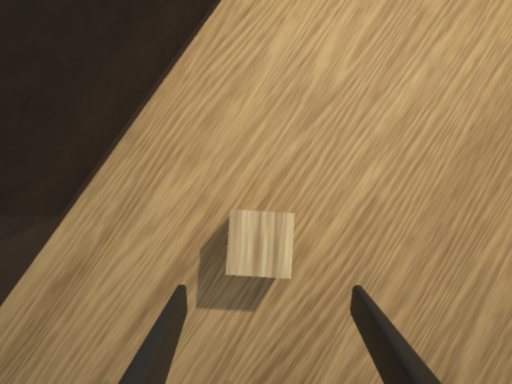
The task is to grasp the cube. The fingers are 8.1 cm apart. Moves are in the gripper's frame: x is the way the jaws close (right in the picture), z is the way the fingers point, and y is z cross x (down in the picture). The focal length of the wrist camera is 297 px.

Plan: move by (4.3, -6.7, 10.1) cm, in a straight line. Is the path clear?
Yes.

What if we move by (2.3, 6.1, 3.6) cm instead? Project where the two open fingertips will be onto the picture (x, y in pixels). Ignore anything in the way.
(237, 345) and (358, 345)

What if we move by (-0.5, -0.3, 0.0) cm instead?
(175, 292) and (341, 293)

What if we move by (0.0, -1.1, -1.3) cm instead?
(179, 294) and (362, 294)

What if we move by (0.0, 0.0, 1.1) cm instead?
(192, 285) and (344, 285)
